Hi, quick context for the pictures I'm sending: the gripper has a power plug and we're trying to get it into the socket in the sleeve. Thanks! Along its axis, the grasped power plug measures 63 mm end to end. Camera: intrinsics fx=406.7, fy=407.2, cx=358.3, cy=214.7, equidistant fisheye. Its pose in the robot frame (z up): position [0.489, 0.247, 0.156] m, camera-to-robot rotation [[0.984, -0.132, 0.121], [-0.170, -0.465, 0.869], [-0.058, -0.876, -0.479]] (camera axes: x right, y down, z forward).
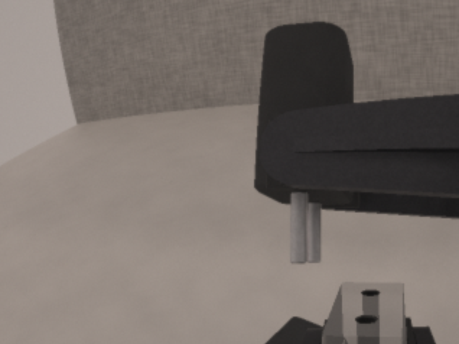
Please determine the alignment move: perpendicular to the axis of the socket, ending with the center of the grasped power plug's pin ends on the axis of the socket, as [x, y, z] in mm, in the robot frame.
[15.6, -7.4, 1.1]
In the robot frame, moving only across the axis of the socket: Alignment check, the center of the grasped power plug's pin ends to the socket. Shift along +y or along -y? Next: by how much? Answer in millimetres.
-y, 7.4 mm
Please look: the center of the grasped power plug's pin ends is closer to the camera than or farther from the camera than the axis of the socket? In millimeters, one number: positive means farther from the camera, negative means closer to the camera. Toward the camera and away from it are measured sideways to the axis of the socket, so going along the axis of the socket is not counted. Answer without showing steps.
6.1
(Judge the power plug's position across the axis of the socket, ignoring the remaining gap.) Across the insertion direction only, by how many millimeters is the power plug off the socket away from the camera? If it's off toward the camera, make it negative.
+6.1 mm
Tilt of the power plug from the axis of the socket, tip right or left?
Left
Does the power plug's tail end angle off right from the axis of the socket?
Yes
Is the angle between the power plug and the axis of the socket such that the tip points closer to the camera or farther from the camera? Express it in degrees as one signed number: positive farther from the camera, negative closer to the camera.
-15.0
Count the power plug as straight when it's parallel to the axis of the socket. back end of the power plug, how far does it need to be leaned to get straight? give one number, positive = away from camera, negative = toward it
-15.0°
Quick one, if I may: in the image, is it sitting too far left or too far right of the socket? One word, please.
left
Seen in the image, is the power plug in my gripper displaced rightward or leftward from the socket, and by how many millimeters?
Leftward, 16.2 mm
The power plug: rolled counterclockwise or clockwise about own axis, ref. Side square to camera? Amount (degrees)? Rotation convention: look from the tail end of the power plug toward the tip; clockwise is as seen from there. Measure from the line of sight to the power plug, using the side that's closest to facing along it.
Clockwise, 12.4 deg
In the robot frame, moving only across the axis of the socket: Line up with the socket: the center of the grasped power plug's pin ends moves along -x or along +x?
+x
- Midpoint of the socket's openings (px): (368, 304)
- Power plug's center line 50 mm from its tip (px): (310, 89)
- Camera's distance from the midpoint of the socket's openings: 10.9 cm
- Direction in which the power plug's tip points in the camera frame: [0.00, 0.99, -0.10]
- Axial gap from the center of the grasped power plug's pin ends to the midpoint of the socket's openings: 10.4 mm
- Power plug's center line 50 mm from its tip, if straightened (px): (300, 76)
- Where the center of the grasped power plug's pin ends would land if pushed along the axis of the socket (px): (308, 298)
